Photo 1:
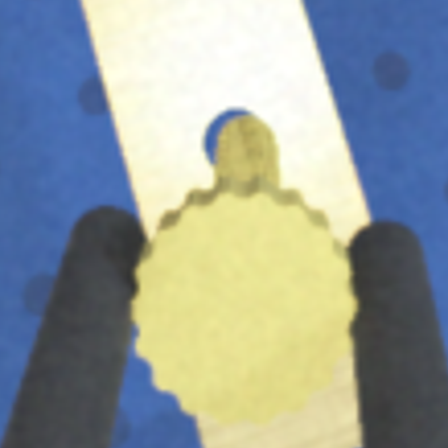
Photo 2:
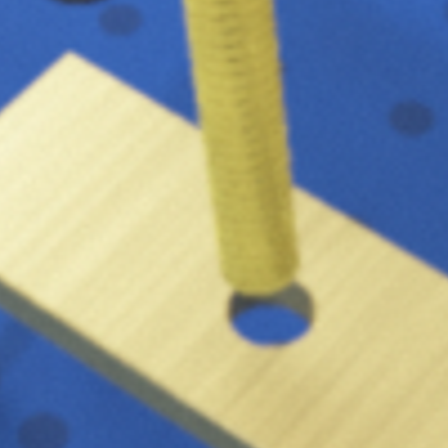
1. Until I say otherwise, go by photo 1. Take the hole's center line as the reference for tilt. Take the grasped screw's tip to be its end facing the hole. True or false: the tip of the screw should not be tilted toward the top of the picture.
True
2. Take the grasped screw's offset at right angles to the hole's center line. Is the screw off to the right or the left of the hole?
It's off to the right.
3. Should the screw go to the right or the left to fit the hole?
It should go to the left.
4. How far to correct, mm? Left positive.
2 mm
